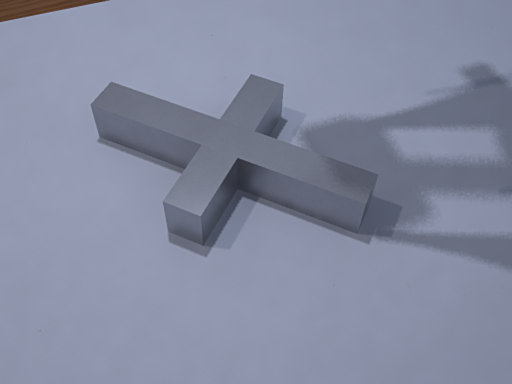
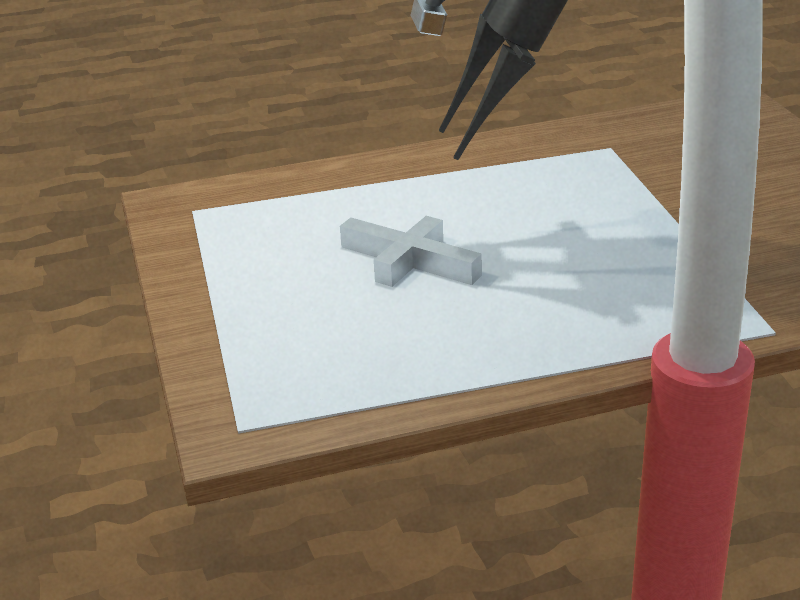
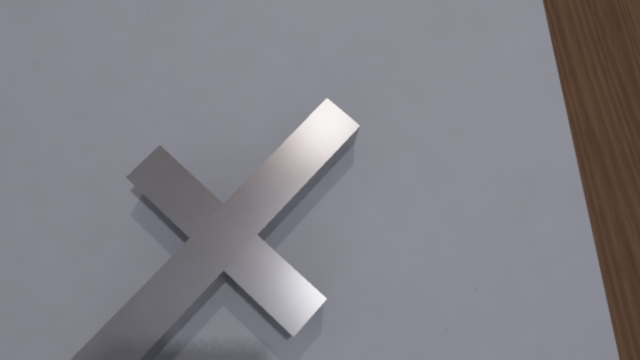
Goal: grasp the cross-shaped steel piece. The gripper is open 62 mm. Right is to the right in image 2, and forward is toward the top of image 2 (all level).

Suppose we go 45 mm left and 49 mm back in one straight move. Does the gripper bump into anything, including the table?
No
